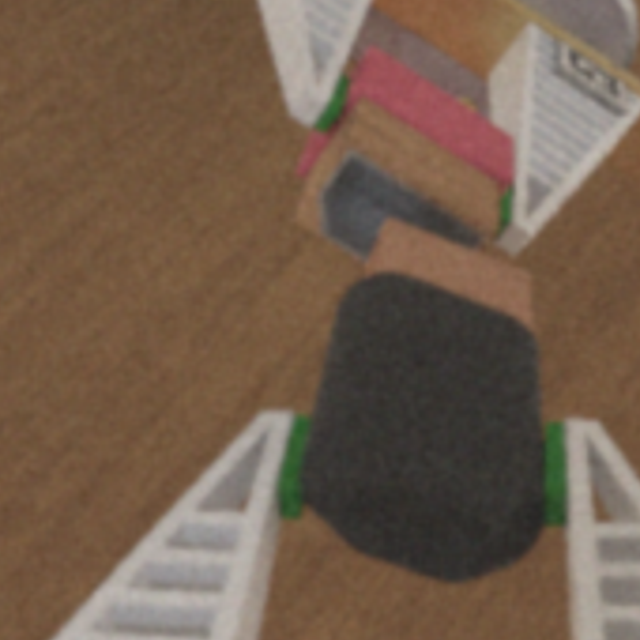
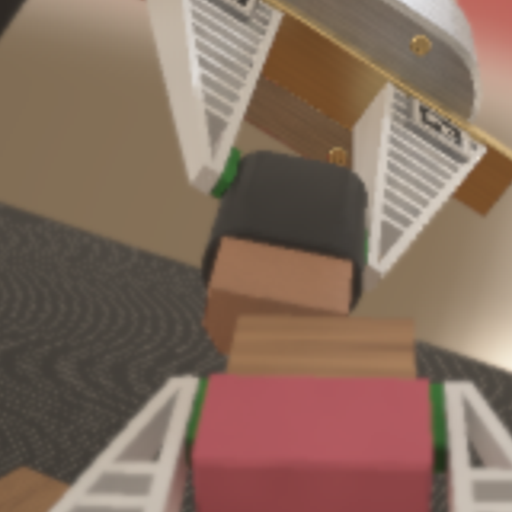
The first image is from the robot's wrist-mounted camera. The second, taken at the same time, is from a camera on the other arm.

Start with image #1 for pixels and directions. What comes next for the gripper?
Turn the held power connector 11 deg clockwise, as seen from its back end. Move the held power connector 7.5 mm left and 3.0 mm toward the camera. Then push it straight in.
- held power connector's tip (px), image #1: x=443, y=278
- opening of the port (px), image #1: x=394, y=228
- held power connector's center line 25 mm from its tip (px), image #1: x=433, y=377
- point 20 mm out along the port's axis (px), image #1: x=380, y=298
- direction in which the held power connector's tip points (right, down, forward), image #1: [-0.06, -0.49, 0.87]
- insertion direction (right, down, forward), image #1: [-0.06, -0.49, 0.87]
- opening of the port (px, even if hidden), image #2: x=326, y=360
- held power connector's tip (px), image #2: x=272, y=331
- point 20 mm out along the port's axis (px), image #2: x=332, y=291
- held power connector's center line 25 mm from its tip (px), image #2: x=286, y=253
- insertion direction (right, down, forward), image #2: [0.07, 0.52, -0.85]
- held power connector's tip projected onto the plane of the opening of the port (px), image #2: x=268, y=355
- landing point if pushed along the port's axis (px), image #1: x=446, y=256
